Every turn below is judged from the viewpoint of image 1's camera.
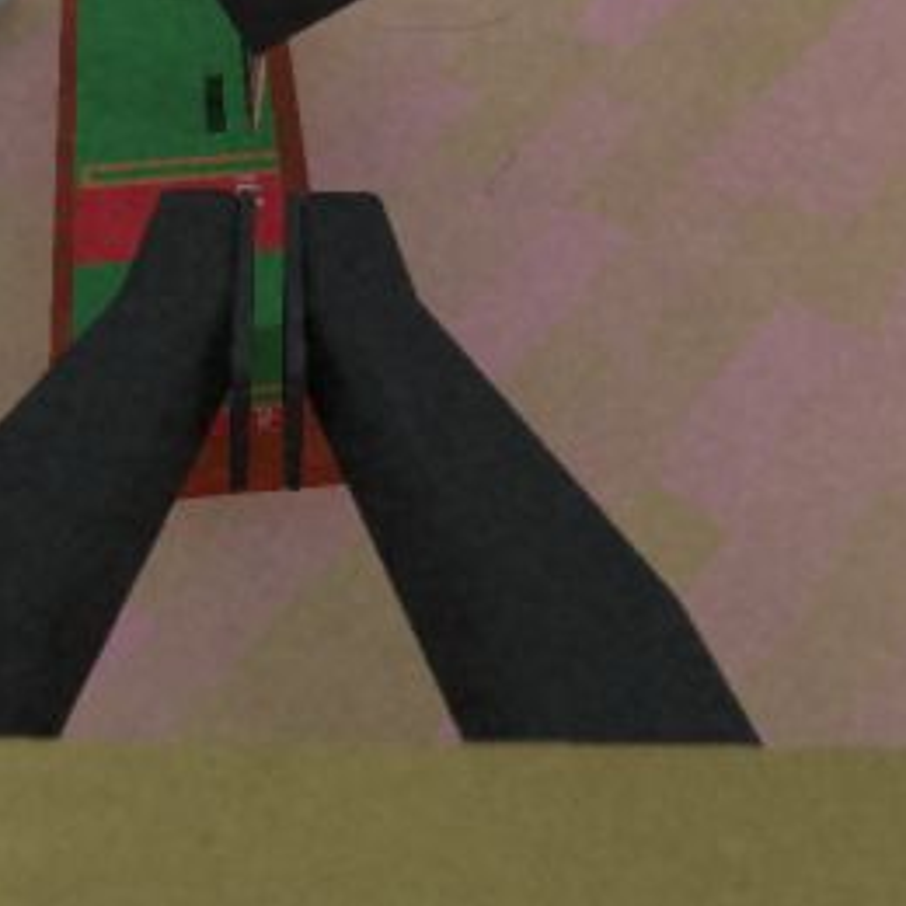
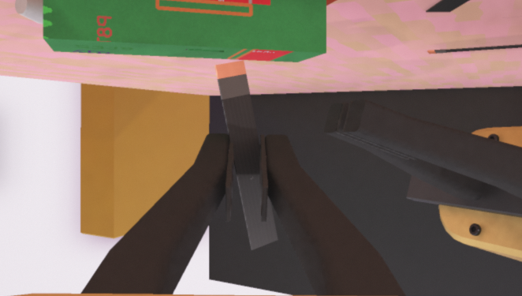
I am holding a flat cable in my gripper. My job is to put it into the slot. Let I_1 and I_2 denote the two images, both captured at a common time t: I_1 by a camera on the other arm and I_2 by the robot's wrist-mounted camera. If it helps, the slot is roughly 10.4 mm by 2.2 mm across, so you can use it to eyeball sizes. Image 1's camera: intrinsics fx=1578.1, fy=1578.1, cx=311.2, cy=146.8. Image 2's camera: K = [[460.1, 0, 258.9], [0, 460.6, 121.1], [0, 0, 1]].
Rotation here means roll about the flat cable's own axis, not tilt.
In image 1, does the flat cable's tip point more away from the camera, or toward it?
away
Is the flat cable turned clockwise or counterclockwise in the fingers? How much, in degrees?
28° clockwise
